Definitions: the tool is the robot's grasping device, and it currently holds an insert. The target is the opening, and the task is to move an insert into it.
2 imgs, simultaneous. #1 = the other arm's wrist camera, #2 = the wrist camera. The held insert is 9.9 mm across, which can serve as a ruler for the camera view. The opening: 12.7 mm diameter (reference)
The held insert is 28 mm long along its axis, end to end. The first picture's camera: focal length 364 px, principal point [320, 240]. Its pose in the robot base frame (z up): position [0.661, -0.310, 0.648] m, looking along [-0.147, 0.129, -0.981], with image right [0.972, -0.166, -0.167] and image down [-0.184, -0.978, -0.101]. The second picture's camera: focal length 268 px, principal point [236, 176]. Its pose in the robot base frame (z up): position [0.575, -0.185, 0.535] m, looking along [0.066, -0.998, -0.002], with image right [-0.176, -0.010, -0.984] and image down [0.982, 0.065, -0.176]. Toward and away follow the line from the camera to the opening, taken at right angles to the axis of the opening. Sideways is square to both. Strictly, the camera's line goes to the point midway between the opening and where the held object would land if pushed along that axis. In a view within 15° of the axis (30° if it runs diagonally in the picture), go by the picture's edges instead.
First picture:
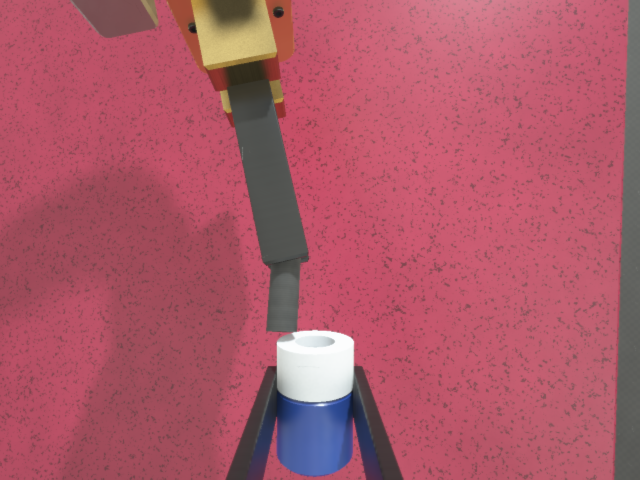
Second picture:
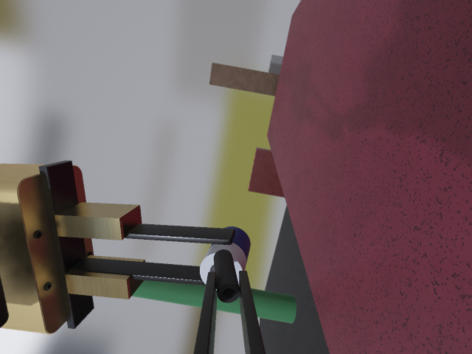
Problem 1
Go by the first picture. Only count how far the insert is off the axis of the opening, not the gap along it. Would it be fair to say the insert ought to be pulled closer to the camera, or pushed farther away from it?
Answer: pulled
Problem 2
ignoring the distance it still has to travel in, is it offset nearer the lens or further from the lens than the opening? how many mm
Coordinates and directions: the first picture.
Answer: further from the lens, 2.3 mm
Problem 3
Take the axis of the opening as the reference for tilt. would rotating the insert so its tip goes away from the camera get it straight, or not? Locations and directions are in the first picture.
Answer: yes
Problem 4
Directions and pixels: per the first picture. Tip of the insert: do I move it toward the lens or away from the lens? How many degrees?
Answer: Away from the lens, 18°
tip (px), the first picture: [281, 331]
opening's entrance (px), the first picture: [315, 341]
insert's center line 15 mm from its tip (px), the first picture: [284, 284]
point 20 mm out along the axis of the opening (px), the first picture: [315, 277]
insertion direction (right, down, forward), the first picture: [0.00, 1.00, 0.03]
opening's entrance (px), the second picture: [221, 273]
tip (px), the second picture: [222, 257]
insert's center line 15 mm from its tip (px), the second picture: [225, 275]
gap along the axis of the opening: 2.5 mm
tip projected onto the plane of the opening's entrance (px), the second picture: [223, 255]
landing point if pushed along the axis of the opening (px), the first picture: [281, 339]
